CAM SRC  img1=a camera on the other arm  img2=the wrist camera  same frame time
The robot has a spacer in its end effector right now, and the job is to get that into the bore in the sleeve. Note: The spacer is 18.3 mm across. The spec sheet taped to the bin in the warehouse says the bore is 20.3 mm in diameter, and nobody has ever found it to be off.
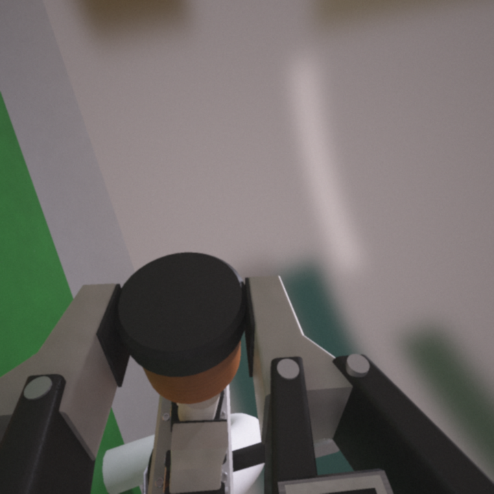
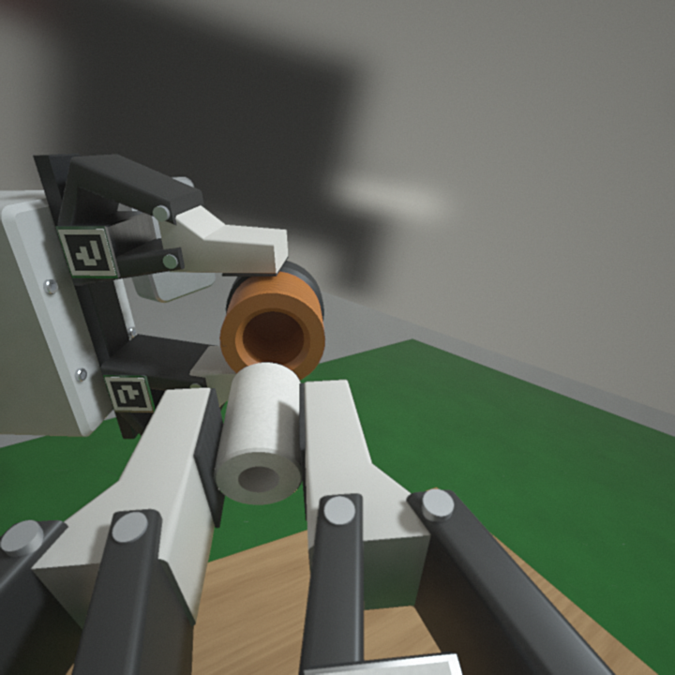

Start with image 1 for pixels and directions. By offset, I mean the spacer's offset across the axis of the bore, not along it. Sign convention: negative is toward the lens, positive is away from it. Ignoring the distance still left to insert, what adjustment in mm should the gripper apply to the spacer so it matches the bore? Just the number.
0.8
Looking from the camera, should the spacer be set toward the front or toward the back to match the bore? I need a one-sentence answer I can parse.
It should be set toward the back.
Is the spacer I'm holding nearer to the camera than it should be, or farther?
It's nearer than it should be.
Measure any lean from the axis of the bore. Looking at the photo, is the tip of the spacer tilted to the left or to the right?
To the right.
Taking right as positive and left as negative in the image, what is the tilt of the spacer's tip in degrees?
8°
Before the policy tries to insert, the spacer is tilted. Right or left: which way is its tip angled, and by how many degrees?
Right, 8 degrees
